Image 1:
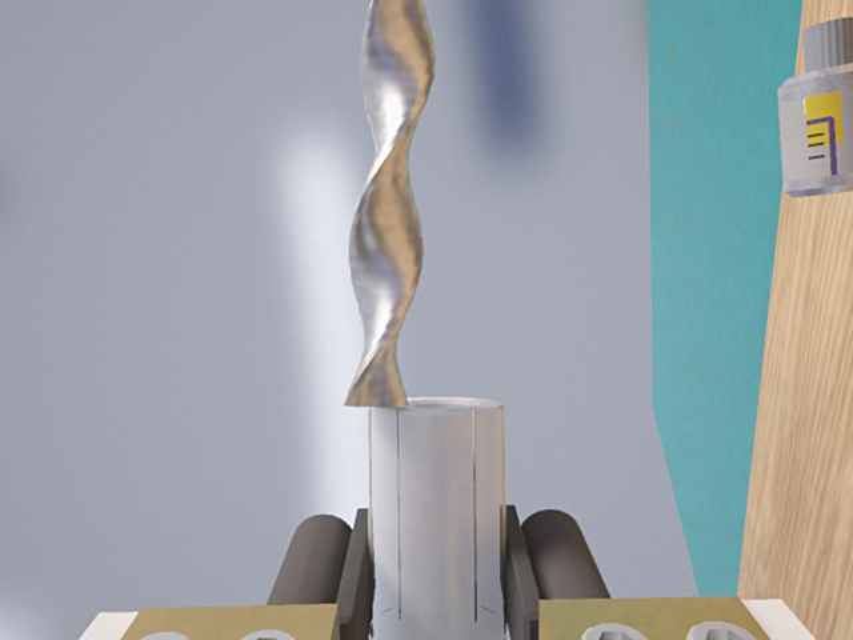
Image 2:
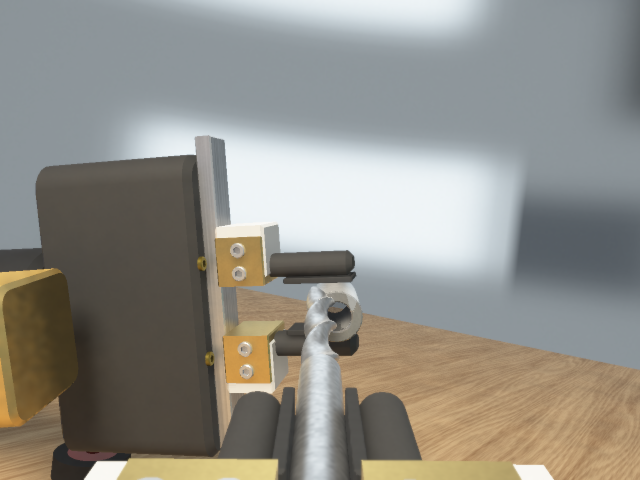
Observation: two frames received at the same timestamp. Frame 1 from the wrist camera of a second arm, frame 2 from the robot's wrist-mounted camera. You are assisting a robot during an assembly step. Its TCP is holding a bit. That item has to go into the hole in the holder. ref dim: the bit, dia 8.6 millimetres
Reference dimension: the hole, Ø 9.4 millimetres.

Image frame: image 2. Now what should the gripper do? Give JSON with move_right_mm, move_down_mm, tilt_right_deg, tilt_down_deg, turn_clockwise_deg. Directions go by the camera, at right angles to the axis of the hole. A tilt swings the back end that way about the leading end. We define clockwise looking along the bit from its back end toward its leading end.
{"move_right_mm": 5.1, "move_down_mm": 6.5, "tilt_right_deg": 0, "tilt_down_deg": -4, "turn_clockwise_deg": 0}

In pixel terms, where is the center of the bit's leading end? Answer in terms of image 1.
[376, 405]

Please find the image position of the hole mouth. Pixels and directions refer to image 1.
[435, 403]

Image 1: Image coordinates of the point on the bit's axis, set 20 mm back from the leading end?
[387, 229]

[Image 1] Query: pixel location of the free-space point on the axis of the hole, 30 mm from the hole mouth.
[432, 153]

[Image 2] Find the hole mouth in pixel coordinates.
[336, 317]

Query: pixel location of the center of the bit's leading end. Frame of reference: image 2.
[320, 297]

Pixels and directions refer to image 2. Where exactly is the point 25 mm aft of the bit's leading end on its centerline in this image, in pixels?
[320, 323]

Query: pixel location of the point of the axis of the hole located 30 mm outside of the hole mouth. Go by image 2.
[340, 344]

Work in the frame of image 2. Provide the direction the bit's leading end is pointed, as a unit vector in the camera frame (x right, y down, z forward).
[0.01, -0.18, 0.98]

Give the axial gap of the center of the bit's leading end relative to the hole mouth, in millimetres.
0

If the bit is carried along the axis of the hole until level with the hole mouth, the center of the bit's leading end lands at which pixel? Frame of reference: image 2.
[320, 296]

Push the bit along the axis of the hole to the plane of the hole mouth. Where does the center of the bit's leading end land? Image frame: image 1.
[376, 408]
